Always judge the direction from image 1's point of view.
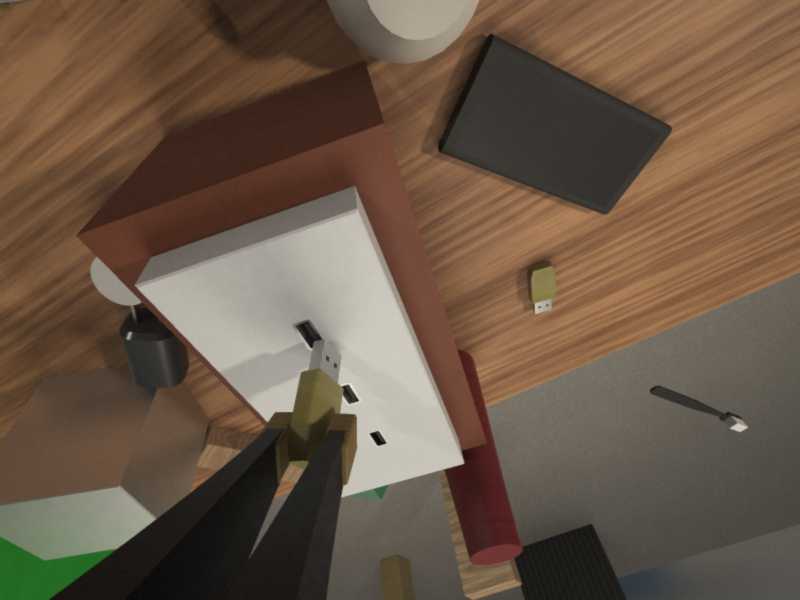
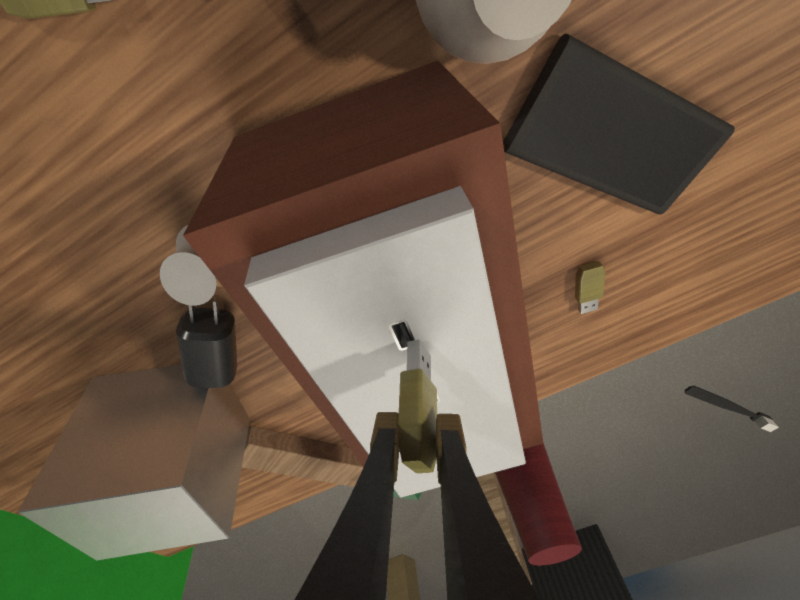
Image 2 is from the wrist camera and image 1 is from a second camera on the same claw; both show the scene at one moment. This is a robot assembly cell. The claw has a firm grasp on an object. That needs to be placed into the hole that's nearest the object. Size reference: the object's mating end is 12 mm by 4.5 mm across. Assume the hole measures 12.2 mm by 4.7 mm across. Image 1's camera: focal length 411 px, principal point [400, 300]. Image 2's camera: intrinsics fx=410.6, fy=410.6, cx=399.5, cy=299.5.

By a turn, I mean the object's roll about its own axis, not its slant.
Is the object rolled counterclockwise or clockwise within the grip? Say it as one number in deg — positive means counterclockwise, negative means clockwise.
21

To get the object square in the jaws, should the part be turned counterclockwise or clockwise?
clockwise
